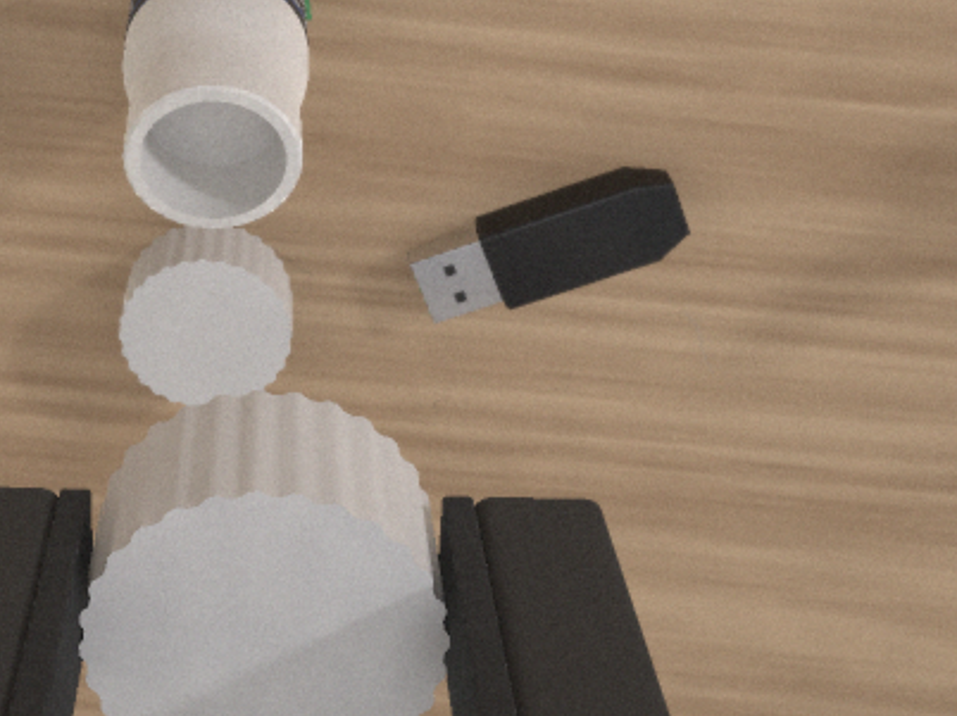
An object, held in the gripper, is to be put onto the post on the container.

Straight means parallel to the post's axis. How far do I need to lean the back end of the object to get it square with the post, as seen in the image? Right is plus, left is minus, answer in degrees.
2°
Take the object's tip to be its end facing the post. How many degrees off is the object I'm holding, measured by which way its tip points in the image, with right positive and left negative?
2°
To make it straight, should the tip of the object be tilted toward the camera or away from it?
The tip should be tilted 12° toward the camera.
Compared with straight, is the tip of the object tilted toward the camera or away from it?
The tip is tilted 12° away from the camera.
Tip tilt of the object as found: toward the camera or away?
As found, the tip is tilted 12° away from the camera.
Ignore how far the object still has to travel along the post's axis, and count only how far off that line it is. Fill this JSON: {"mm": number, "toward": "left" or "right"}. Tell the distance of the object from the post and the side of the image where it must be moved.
{"mm": 5, "toward": "left"}
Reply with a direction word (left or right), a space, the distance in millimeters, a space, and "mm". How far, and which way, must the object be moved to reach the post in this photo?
left 5 mm
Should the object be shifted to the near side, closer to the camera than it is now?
No
